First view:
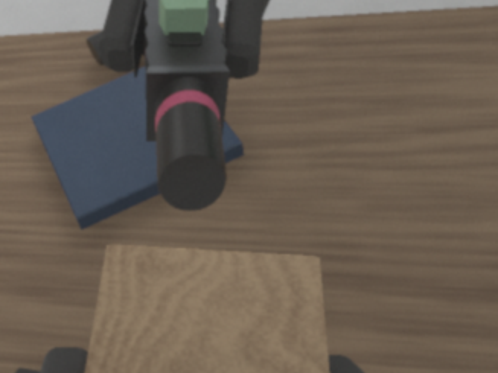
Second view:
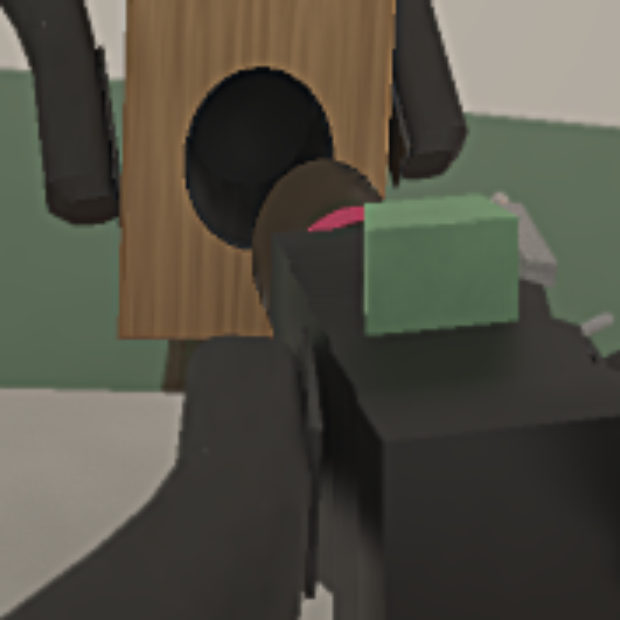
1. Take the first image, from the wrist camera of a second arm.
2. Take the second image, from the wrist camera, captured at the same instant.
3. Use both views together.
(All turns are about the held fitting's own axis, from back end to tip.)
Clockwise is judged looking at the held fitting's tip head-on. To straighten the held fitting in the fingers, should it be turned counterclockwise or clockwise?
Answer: Counterclockwise

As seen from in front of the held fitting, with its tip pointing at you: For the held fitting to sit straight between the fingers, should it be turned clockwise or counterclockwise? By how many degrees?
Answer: Counterclockwise, 3°

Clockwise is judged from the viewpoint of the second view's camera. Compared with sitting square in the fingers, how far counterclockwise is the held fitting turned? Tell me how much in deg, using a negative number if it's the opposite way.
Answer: +3
